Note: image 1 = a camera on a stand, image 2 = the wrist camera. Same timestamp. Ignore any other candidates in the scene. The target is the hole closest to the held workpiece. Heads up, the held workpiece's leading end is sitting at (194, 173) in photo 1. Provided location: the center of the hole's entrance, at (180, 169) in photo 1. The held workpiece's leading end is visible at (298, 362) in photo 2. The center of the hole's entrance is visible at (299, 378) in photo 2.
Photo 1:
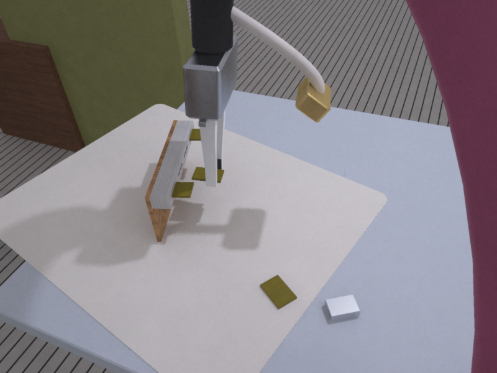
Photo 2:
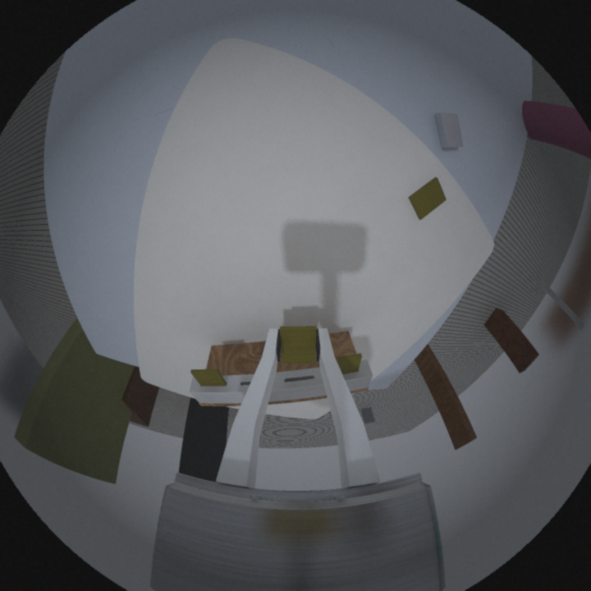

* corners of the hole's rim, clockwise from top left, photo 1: (182, 162), (182, 164), (178, 176), (178, 174)
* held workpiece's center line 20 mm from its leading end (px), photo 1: (208, 174)
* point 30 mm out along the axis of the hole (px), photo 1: (201, 169)
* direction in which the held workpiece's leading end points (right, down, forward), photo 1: [-0.99, -0.12, 0.10]
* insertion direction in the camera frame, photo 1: [-0.99, -0.02, 0.10]
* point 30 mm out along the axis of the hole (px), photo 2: (296, 360)
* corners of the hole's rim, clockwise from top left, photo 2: (284, 378), (314, 375), (314, 378), (284, 381)
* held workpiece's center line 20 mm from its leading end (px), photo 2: (298, 346)
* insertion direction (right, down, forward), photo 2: [0.08, 0.79, 0.60]
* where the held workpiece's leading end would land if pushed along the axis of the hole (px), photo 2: (299, 373)
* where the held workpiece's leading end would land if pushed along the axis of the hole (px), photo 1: (180, 172)
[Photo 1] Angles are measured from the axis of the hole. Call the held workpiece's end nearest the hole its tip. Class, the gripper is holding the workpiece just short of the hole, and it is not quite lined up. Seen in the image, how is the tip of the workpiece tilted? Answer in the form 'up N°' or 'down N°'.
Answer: up 6°
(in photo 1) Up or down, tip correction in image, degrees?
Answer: Down 6°
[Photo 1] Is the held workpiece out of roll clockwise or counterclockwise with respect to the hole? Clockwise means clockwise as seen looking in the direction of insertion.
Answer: clockwise
